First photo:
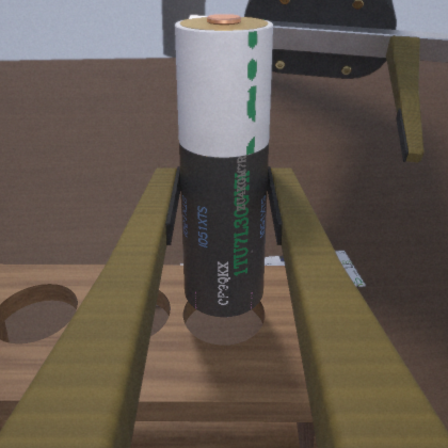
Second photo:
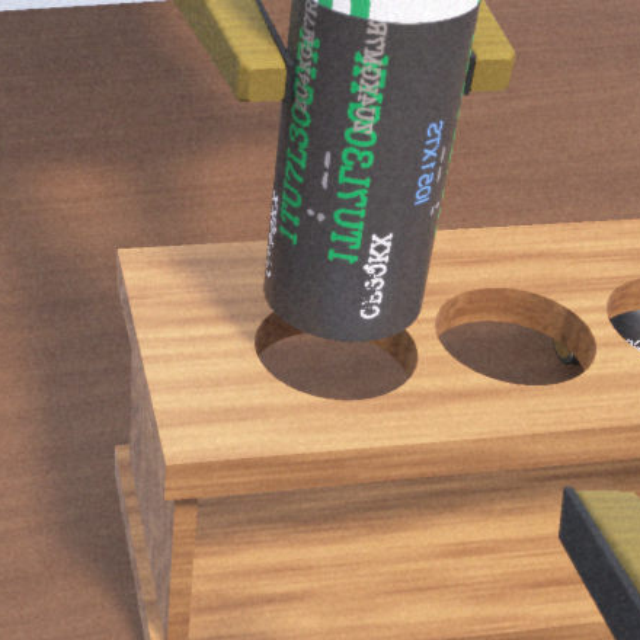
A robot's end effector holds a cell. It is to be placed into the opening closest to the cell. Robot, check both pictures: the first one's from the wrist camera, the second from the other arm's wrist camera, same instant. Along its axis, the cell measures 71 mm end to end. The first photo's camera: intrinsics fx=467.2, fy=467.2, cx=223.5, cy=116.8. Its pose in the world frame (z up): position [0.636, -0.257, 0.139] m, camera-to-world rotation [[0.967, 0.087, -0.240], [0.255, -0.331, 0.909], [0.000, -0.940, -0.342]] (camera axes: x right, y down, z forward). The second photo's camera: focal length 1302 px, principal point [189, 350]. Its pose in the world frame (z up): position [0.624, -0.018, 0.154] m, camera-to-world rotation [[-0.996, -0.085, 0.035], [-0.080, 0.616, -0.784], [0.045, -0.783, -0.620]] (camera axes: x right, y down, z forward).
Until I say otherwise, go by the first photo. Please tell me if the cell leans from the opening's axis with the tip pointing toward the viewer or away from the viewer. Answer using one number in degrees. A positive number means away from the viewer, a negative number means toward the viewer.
0
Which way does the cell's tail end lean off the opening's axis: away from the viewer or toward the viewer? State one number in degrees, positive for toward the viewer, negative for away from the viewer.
0
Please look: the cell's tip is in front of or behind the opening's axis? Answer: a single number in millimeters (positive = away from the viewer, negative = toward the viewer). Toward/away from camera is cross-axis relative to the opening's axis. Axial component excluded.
-0.5
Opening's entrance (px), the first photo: [224, 312]
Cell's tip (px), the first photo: [224, 288]
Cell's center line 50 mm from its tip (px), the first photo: [224, 110]
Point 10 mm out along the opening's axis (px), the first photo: [223, 282]
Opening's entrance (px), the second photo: [336, 347]
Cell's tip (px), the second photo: [342, 295]
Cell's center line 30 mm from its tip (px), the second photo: [372, 89]
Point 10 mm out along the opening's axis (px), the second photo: [344, 287]
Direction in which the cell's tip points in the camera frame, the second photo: [-0.04, 0.78, 0.62]
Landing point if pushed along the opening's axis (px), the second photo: [335, 344]
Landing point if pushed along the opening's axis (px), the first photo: [224, 313]
